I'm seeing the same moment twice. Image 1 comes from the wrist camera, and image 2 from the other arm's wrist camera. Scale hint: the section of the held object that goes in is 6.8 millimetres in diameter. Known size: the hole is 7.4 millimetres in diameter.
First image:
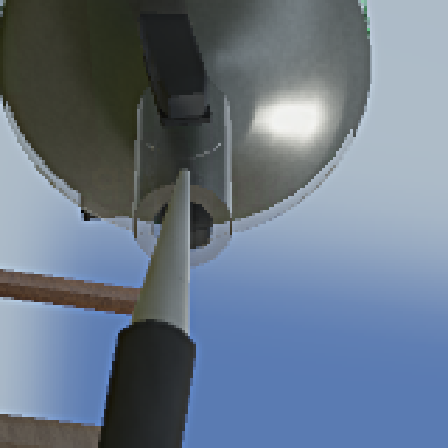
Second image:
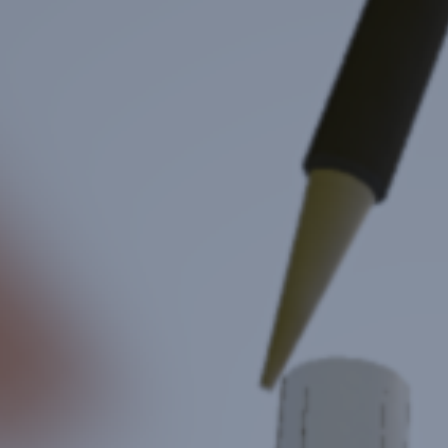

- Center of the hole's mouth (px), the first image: (182, 226)
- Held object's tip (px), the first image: (185, 173)
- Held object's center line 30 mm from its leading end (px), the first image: (146, 406)
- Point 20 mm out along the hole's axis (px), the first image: (181, 342)
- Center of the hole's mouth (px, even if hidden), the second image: (345, 390)
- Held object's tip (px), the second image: (265, 388)
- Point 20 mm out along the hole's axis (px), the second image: (356, 211)
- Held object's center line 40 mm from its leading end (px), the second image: (402, 28)
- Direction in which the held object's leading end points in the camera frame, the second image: [-0.31, 0.92, -0.25]
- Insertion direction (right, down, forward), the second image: [-0.03, 0.91, -0.41]
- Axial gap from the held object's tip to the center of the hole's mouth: 0.4 mm
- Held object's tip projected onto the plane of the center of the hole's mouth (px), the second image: (265, 392)
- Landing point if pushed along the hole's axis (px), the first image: (185, 171)
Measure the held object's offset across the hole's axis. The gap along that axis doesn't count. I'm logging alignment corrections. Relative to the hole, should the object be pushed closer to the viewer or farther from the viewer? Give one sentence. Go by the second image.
It should be pushed closer to the viewer.
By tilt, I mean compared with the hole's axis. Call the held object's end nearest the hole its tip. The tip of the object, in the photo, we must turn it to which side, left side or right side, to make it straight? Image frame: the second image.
right
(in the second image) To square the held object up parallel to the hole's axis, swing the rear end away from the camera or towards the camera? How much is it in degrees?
Away, 11 deg
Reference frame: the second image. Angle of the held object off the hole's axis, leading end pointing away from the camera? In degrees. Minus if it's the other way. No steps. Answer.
+11
